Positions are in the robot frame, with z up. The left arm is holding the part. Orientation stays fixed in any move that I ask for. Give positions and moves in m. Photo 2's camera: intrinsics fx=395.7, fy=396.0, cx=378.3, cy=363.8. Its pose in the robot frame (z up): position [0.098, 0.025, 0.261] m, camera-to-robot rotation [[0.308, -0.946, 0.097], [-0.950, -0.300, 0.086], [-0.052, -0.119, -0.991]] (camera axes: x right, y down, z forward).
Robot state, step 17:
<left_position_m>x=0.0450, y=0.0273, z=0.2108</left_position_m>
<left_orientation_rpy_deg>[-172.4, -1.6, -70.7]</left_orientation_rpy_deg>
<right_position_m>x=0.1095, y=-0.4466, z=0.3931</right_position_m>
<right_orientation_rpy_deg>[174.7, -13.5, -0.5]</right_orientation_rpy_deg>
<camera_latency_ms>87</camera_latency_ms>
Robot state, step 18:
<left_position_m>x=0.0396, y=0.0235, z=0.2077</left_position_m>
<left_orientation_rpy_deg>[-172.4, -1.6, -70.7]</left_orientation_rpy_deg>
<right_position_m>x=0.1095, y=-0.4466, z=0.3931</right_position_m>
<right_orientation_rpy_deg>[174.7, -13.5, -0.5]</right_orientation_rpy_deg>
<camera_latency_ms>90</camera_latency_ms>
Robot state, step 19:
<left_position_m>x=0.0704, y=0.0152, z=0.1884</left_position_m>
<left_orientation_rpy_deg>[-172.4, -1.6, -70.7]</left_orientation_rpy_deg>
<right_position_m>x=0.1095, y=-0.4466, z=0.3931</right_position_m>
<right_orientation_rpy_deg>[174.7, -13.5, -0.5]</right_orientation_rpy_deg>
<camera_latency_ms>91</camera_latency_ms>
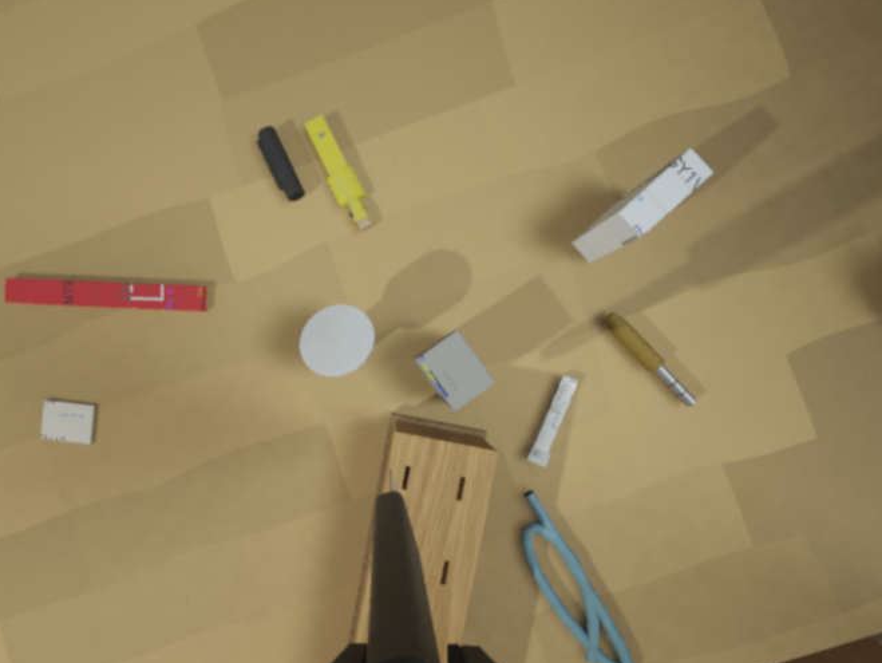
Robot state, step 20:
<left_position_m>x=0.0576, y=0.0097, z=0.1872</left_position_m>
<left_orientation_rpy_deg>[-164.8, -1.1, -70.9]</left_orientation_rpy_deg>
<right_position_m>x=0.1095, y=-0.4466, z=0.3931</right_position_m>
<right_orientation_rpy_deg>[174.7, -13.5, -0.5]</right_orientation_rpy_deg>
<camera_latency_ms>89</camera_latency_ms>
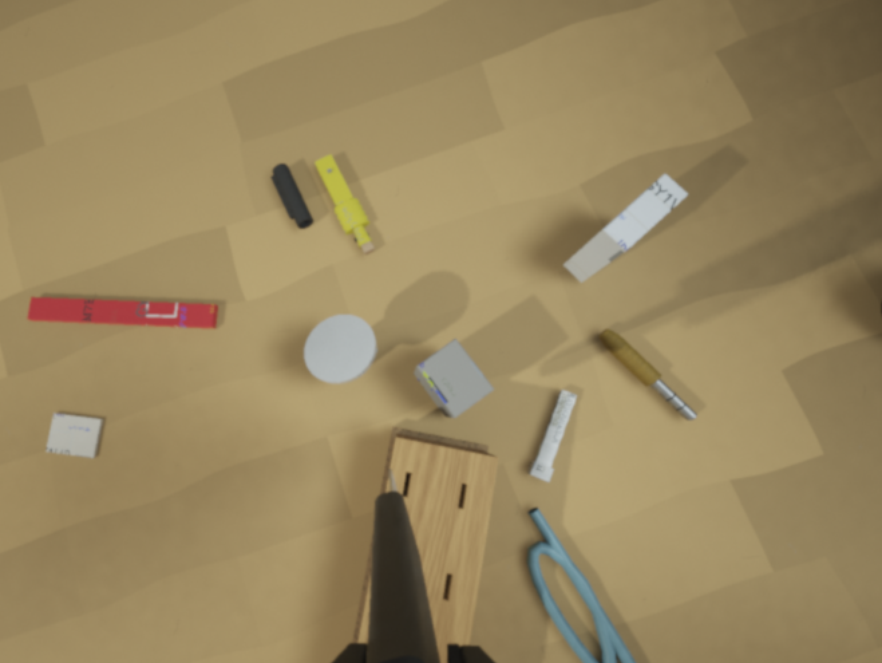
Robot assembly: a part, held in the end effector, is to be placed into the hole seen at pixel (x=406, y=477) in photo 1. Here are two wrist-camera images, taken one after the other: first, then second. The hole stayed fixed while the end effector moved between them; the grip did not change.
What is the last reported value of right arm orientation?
[174.7, -13.5, -0.5]

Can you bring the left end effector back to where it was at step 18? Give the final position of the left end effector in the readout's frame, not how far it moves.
x=0.0396, y=0.0235, z=0.2077
